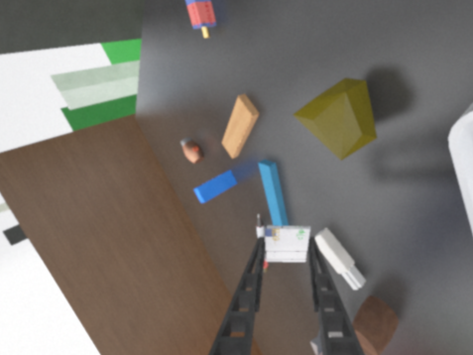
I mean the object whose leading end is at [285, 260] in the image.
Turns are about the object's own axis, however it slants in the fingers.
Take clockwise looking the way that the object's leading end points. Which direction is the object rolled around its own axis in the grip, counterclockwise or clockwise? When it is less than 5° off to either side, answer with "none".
none
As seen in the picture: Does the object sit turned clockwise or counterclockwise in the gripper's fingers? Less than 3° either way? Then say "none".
none
